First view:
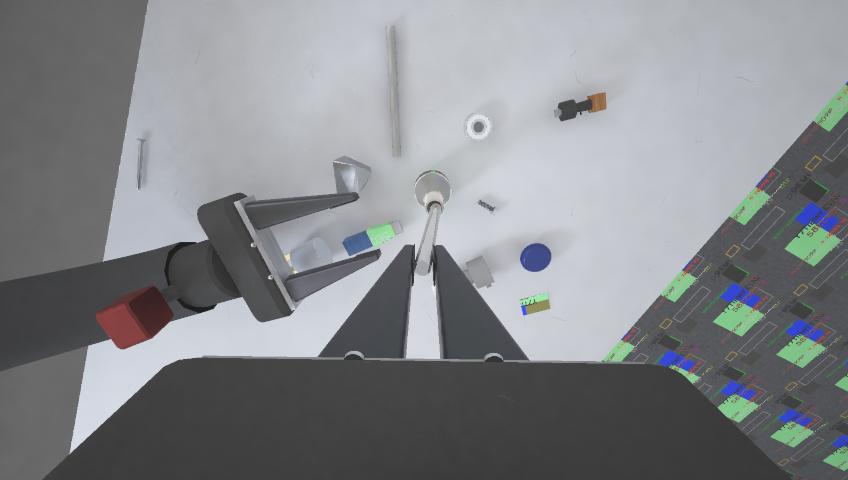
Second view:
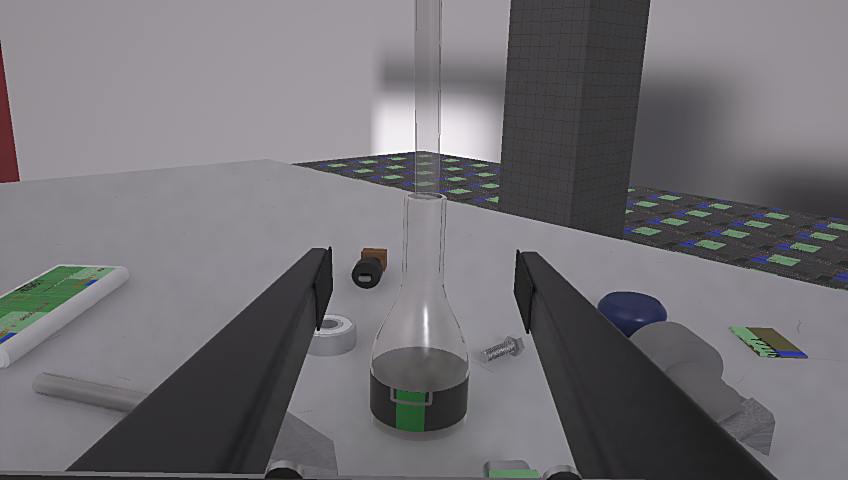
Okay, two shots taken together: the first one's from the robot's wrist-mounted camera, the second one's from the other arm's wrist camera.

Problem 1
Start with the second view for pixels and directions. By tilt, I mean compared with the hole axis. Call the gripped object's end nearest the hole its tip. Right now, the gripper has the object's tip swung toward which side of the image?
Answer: Right
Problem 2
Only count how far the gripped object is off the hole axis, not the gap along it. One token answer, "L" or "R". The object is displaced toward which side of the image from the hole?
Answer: R
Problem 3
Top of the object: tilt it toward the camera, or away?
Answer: Away
